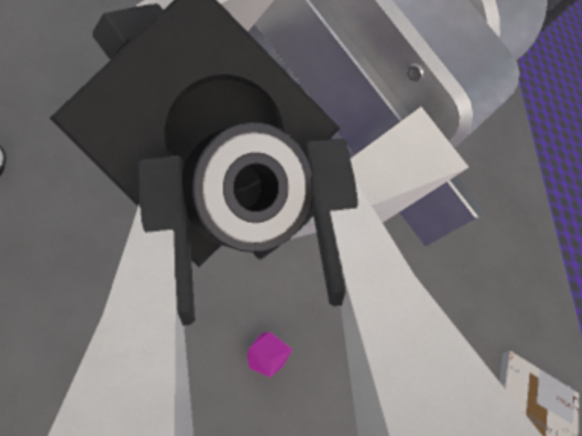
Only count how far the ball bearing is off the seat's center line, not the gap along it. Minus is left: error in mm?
3 mm
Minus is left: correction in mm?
-3 mm
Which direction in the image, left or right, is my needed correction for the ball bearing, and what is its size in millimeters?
Left, 3 mm
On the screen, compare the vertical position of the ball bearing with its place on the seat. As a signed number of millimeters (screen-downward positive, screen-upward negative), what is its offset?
+11 mm
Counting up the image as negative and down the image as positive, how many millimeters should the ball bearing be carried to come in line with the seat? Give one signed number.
-11 mm
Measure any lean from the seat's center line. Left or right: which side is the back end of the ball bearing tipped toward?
Right
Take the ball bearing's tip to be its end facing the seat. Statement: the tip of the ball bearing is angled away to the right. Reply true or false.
false
